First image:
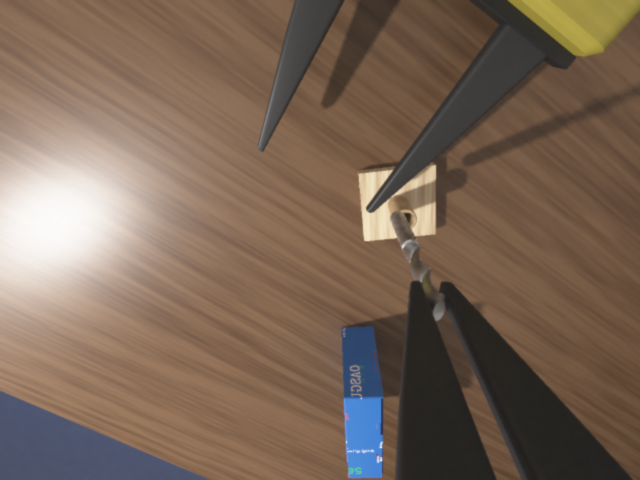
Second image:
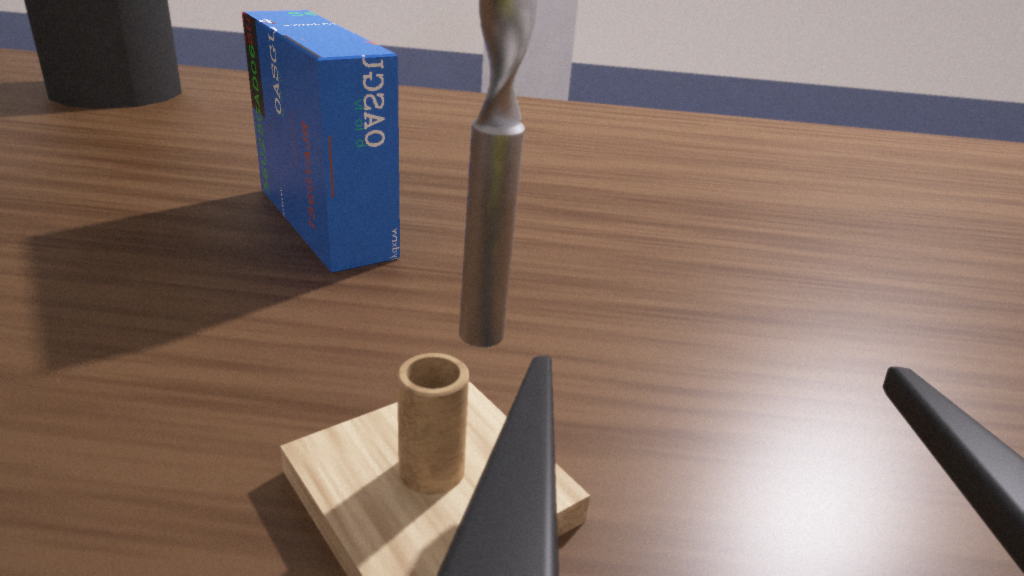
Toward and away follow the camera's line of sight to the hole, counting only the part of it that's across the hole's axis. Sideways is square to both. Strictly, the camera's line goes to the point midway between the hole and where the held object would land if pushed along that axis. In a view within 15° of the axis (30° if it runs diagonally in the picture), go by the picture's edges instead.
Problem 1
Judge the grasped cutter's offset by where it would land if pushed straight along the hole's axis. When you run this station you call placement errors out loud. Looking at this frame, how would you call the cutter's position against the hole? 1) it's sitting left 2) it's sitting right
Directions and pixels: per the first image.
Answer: 1

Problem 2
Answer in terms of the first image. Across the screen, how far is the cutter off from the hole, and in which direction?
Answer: 3.2 mm to the left

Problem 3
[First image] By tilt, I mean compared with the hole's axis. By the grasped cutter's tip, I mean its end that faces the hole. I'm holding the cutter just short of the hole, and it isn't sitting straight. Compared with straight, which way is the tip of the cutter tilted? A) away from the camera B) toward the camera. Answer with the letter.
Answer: A

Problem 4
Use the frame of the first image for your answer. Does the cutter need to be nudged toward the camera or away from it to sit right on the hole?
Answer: Away from it

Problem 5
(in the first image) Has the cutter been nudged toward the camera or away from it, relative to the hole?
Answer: Toward it

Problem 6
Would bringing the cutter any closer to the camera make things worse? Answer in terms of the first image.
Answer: Yes
